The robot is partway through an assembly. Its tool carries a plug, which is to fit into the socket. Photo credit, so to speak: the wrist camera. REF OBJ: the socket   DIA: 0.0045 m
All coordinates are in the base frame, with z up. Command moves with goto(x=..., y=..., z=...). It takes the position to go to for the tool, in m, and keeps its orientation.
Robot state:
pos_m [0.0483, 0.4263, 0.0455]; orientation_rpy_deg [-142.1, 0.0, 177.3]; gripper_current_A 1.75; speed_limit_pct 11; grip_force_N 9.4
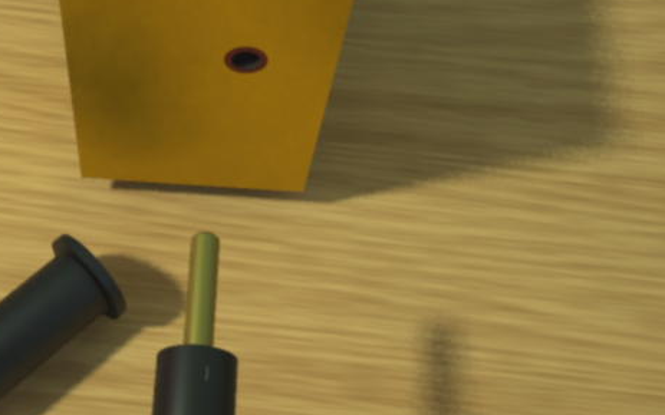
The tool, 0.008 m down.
goto(x=0.0483, y=0.4263, z=0.0375)
